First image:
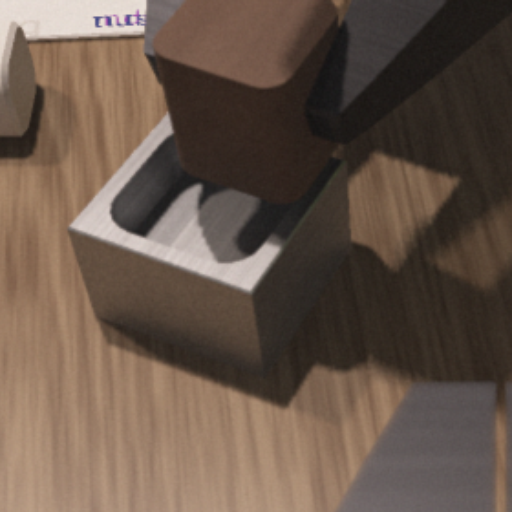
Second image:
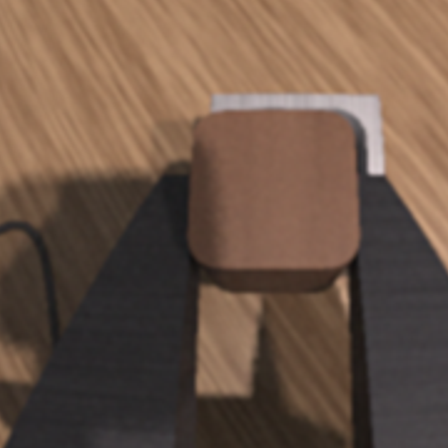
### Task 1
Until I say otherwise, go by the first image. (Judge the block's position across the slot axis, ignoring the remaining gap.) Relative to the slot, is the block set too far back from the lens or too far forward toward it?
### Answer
Too far back from the lens, 8 mm.

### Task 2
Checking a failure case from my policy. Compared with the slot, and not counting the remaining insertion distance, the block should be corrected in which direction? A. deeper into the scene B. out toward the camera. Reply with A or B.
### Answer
B

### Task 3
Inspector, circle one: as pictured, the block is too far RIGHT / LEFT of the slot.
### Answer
Right

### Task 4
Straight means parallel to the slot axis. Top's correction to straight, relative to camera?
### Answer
2° away from the camera.
